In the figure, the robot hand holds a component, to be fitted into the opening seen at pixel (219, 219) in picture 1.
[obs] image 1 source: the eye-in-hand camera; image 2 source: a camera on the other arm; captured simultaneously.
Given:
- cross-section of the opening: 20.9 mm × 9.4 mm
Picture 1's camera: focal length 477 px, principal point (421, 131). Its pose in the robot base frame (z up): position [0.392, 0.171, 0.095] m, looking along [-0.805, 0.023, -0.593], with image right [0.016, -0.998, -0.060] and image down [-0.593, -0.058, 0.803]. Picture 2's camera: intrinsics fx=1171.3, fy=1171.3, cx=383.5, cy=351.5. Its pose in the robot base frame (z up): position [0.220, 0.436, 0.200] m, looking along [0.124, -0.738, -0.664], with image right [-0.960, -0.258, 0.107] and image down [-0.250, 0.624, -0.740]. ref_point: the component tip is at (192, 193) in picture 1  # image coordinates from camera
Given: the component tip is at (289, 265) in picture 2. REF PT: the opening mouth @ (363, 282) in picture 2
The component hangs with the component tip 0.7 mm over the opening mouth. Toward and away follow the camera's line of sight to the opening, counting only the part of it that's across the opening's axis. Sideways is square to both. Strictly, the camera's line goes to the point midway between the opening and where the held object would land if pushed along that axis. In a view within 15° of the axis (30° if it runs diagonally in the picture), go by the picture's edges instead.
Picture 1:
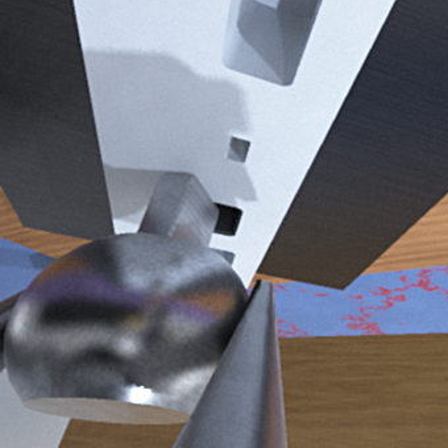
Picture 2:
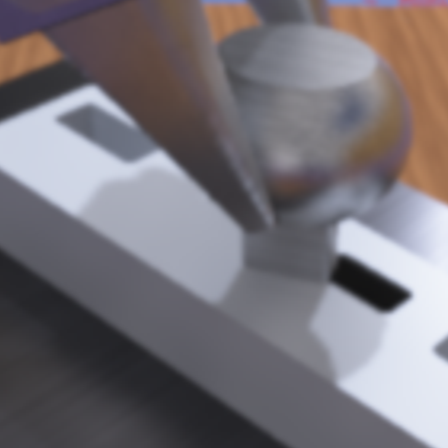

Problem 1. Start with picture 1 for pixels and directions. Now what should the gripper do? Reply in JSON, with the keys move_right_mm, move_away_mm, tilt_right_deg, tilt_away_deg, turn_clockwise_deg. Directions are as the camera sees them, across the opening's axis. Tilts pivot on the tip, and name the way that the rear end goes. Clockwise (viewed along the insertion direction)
{"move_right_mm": 9.2, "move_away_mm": 14.5, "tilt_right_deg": -1, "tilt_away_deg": 3, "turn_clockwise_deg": 25}
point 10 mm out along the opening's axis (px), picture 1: (208, 251)
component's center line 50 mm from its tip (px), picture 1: (115, 407)
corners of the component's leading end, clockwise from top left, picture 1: (161, 173), (194, 173), (219, 211), (190, 211)
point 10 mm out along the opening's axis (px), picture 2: (367, 246)
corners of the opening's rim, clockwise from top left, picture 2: (314, 270), (341, 253), (412, 294), (386, 313)
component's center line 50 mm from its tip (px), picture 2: (297, 59)
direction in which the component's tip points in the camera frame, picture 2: [-0.08, 0.78, 0.62]
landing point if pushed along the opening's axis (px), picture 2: (289, 268)
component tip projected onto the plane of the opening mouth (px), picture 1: (193, 191)
